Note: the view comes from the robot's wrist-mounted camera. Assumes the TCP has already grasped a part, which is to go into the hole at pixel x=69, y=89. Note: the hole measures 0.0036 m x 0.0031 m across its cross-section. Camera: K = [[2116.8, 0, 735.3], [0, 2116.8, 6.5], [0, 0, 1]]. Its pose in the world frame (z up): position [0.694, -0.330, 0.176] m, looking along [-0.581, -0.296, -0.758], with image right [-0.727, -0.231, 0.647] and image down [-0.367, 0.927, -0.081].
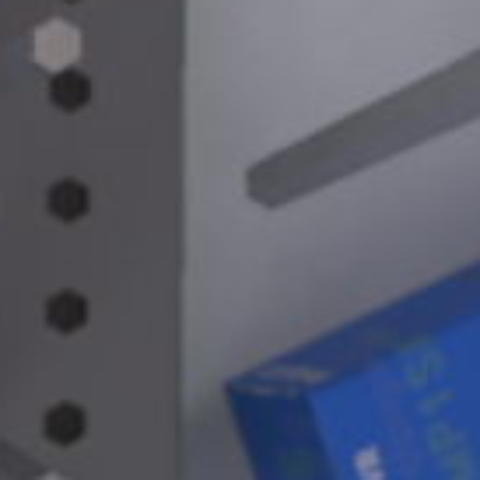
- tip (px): (268, 183)
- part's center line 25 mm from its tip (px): (440, 102)
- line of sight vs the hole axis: 10 degrees
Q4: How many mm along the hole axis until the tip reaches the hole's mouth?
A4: Hard to tell from nearly end-on: roughly 35 to 53 mm. A look from the side would settle it.
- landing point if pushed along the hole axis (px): (130, 192)
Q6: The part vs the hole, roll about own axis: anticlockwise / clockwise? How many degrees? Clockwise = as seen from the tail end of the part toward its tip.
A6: anticlockwise, 1 degree
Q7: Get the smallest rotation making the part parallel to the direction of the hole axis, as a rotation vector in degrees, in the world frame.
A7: [-10, 3, 2]
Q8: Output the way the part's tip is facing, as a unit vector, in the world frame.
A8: [-0.18, 0.09, -0.98]
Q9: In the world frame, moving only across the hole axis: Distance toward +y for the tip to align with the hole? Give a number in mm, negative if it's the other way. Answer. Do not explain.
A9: -6.1
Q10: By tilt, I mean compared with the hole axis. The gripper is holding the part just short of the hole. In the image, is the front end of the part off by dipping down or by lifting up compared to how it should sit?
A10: down
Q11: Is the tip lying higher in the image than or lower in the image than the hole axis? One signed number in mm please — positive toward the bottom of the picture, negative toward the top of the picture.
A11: 7.9
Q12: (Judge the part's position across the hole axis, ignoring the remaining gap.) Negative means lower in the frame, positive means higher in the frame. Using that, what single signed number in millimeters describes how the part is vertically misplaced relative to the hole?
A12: -7.9 mm
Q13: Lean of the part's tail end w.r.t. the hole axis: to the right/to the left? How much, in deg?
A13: right, 5 degrees
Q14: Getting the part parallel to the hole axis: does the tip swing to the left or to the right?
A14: right
